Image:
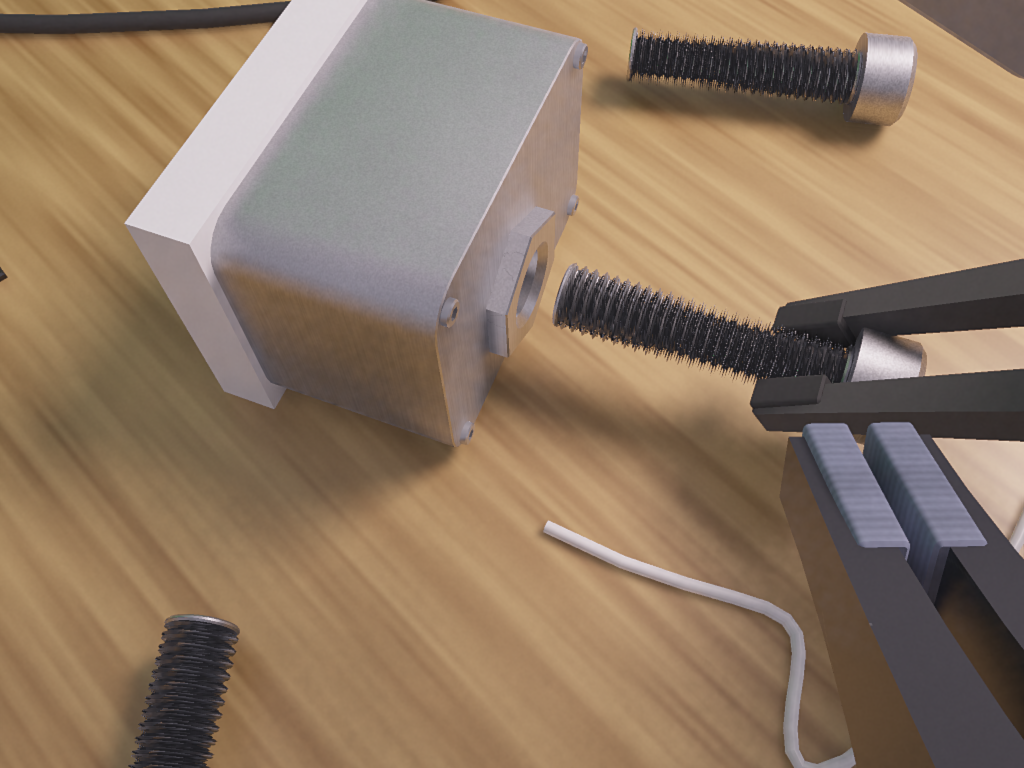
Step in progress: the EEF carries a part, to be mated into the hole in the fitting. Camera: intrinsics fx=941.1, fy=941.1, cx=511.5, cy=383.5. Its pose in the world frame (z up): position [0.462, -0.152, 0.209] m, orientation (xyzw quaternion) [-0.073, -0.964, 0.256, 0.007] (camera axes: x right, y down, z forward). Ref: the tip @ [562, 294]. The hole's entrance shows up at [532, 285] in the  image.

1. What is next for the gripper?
It's lined up and straight, so guide it straight in.

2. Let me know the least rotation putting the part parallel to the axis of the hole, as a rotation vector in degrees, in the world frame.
[0, 0, 0]

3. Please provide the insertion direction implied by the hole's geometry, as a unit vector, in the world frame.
[0.87, -0.50, 0.00]

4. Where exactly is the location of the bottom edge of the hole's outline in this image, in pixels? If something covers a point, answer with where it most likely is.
[521, 320]

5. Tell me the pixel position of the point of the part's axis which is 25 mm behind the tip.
[665, 325]

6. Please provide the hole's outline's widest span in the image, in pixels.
74

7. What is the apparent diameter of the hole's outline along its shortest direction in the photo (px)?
16

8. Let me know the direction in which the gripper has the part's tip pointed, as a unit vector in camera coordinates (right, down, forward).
[-0.93, -0.30, 0.20]

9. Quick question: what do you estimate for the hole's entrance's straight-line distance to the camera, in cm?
22.3 cm

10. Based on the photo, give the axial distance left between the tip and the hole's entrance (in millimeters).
7.6

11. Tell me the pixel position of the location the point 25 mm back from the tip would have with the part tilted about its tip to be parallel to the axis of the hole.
[665, 325]

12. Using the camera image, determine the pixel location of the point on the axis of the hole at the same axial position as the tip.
[562, 294]

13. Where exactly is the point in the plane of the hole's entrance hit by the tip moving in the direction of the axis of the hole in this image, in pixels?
[532, 285]
